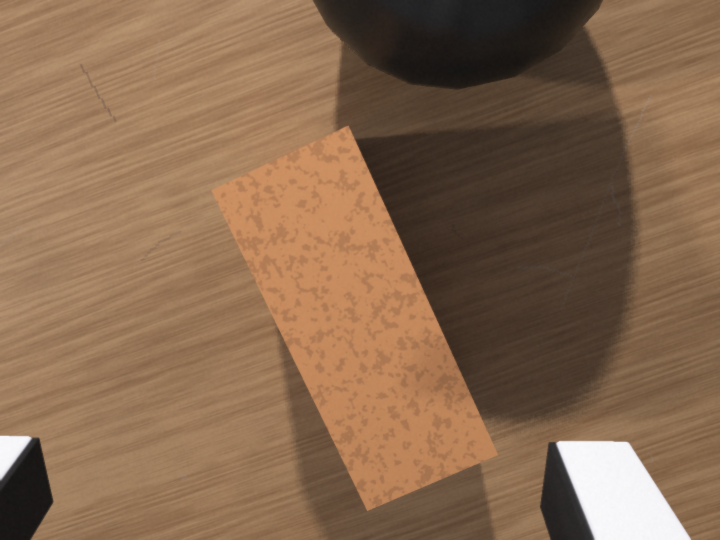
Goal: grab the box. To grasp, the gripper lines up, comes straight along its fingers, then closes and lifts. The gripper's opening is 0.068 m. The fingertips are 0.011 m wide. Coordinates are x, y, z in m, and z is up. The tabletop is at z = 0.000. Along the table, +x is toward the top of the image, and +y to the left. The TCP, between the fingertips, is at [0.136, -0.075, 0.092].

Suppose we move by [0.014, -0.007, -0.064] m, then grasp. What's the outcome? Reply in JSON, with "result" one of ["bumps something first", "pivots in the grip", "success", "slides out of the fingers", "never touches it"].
{"result": "success"}
